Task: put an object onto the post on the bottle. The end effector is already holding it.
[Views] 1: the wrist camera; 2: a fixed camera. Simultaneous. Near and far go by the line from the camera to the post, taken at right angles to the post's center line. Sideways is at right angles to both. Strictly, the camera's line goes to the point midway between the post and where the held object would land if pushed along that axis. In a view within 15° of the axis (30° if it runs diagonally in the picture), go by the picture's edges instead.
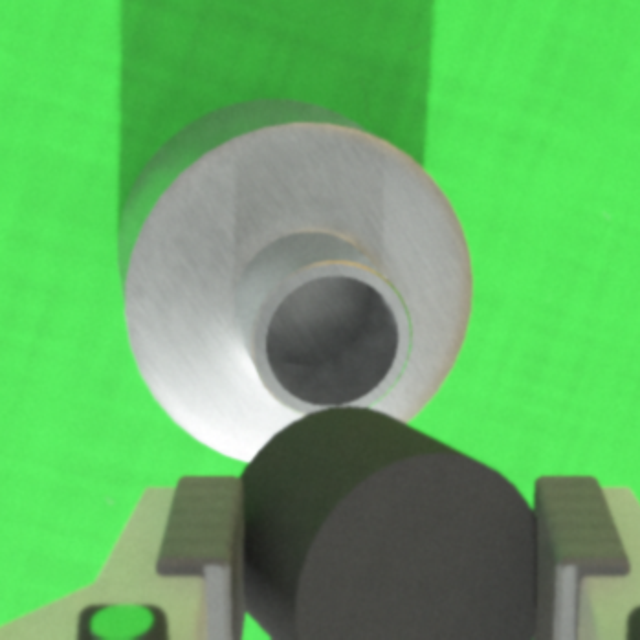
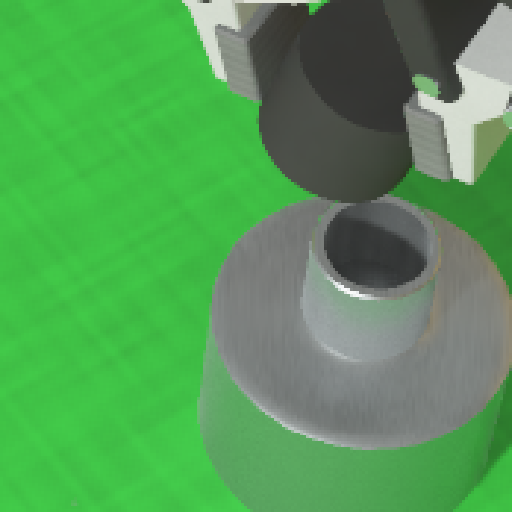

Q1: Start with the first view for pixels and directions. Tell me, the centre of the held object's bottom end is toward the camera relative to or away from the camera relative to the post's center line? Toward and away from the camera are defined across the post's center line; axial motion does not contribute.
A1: away
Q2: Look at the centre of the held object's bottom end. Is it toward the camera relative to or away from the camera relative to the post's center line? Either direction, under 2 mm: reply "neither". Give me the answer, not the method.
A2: away
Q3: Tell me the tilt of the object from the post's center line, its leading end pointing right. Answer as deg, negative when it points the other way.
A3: -13
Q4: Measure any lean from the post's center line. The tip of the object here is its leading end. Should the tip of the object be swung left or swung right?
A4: It should be swung right.
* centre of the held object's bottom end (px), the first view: (337, 525)
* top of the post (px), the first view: (332, 341)
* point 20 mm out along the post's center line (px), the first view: (366, 391)
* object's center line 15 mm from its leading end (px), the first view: (400, 573)
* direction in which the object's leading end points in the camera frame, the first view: [-0.40, -0.06, 0.91]
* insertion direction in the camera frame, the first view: [-0.20, -0.17, 0.96]
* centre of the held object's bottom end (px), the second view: (334, 134)
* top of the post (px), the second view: (377, 244)
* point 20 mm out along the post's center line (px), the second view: (390, 174)
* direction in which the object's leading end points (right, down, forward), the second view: [-0.23, 0.54, 0.81]
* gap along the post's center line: 0.0354 m
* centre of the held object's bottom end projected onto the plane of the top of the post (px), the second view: (314, 261)
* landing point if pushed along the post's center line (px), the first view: (283, 410)
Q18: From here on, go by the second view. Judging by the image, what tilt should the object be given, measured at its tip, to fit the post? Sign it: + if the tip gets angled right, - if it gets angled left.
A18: 13°
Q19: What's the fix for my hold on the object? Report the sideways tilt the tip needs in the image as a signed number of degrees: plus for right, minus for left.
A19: 13°
